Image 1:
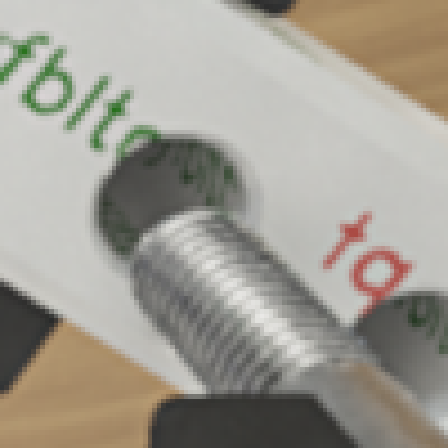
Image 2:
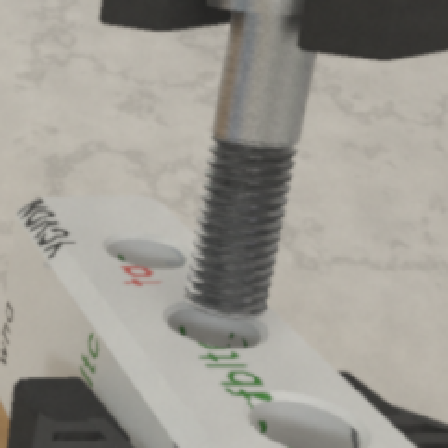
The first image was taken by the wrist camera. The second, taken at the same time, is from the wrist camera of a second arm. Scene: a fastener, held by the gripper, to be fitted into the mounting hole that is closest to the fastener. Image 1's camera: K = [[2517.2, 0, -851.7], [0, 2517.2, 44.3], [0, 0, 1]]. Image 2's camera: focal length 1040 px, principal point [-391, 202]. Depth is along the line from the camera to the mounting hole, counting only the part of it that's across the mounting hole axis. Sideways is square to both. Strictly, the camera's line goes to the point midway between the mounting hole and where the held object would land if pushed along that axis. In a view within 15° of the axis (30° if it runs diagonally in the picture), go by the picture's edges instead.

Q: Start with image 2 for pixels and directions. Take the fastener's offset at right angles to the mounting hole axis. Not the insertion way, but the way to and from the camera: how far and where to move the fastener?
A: 4.4 mm closer to the camera
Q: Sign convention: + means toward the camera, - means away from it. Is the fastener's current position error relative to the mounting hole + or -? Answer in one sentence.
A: The error is -.
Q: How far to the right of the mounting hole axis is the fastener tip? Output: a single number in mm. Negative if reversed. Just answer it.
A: 0.6
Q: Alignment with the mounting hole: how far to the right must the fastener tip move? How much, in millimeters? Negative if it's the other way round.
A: -0.6
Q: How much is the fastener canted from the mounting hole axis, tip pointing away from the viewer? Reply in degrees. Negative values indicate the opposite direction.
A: -6
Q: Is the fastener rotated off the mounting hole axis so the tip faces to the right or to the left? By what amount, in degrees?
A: 1° right
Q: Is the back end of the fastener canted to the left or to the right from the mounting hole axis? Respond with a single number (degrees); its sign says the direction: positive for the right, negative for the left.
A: -1
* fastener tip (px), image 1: [194, 266]
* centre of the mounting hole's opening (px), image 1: [174, 210]
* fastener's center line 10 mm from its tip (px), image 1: [250, 331]
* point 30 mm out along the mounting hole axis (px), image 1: [327, 379]
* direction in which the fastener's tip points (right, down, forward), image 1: [0.00, -0.36, 0.93]
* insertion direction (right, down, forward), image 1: [0.08, -0.28, 0.96]
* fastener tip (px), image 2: [223, 305]
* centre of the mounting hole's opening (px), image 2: [214, 323]
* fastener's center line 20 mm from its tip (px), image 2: [250, 161]
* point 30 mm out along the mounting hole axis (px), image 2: [261, 105]
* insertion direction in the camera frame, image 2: [0.04, 0.92, 0.40]
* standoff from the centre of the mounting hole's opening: 0.7 mm
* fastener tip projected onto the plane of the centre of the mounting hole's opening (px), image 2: [222, 310]
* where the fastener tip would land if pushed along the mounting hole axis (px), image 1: [192, 263]
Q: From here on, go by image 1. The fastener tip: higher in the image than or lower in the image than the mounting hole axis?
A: lower
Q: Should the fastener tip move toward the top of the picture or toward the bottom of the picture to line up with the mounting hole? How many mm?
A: 4.1 mm up
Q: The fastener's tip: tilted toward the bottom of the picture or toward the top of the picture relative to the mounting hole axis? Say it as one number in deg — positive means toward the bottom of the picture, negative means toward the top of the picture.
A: -5
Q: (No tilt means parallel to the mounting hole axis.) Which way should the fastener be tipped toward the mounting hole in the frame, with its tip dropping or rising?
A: dropping
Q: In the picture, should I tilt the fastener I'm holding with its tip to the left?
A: No
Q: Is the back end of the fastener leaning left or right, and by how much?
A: Right, 4°
